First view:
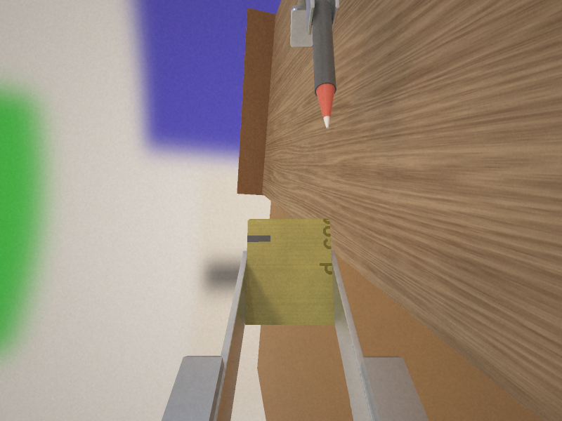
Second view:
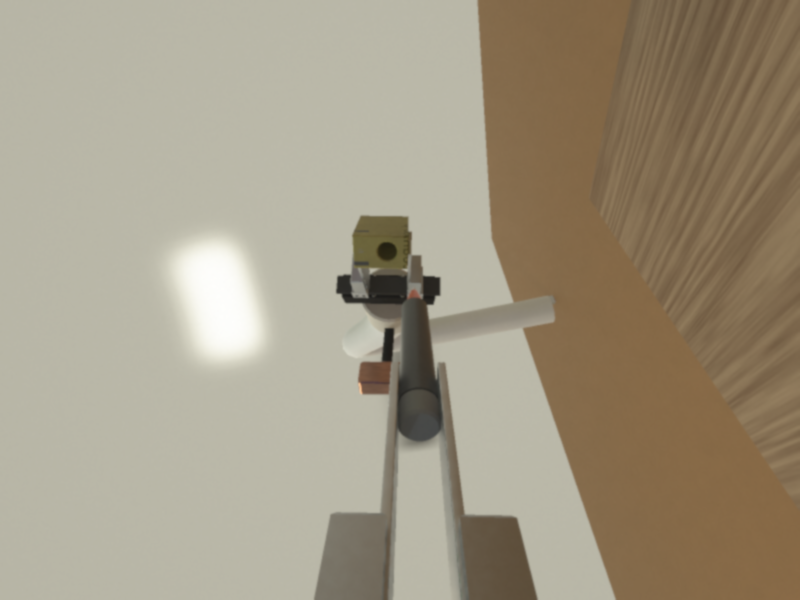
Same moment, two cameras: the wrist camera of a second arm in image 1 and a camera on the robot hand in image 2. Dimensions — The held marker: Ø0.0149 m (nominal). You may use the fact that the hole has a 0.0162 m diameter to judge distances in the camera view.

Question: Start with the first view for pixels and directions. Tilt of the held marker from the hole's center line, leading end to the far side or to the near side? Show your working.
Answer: Leading end at (327, 127)
50 mm back along its center line: (324, 67)
If it were straight, that would be at (324, 62)
The difference has a component of 4.2 px to the far side
At about 1.1 px/mm, that's 4.2 / 1.1 = 3.8 mm
Its tail end leans asin(3.8 / 50) = 4° that way, so its leading end points to the near side
Final answer: near side

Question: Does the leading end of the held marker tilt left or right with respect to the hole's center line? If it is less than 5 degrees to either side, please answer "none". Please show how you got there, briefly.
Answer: Leading end at (327, 127)
50 mm back along its center line: (324, 67)
If it were straight, that would be at (324, 62)
The difference has a component of 0.0 px left
At about 1.44 px/mm, that's 0.0 / 1.44 = 0.0 mm
Its tail end leans asin(0.0 / 50) = 0° that way
Final answer: none

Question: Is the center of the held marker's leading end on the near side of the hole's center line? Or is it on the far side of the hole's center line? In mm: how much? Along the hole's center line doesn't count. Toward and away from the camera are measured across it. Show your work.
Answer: The first view: leading end at (327, 127), hole at (297, 222)
The second view: leading end at (413, 287), hole at (387, 251)
Let g be the gap along the axis, d the offset away from the first view's camera, and s the offset to the right in the first view
s ≈ 20.6 mm
In the first view it looks 62.5 mm out along the axis: 0.99 g - 0.15 d + 0.01 s = 62.5
In the second view it looks 20.1 mm out along the axis: 0.38 g - 0.92 d - 0.03 s = 20.1
Solving: g = 63.5 mm, d = 3.7 mm
Final answer: 3.7 mm to the far side

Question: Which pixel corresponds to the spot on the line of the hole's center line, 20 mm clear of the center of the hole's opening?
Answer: (296, 190)

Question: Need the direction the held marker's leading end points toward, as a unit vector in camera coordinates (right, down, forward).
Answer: [-0.01, 0.96, -0.27]

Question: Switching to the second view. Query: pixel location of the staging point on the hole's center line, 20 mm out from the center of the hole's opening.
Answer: (385, 261)

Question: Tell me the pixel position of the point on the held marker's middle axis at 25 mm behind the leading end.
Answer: (414, 305)

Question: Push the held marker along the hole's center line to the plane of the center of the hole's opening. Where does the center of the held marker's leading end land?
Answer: (413, 250)

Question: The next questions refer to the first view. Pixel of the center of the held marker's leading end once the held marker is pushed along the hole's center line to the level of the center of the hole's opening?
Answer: (331, 222)

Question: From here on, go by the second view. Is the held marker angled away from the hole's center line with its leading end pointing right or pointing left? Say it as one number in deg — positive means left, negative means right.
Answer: 0
